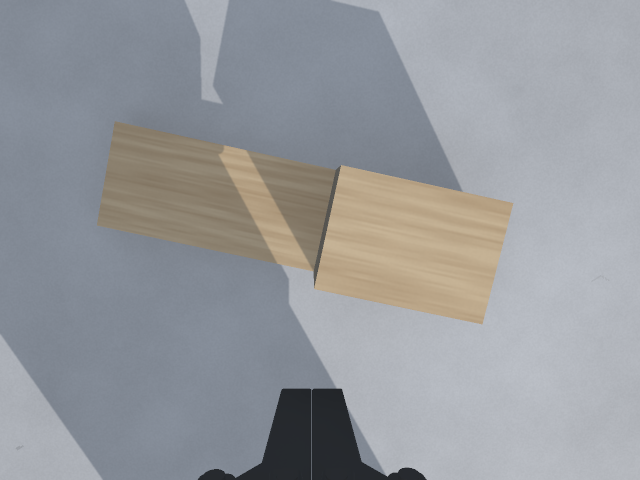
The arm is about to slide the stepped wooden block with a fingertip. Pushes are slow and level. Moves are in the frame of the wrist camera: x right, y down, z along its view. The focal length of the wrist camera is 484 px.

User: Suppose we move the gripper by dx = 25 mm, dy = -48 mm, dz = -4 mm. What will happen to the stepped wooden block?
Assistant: It slides, and turns counterclockwise by about 20° (seen from above).
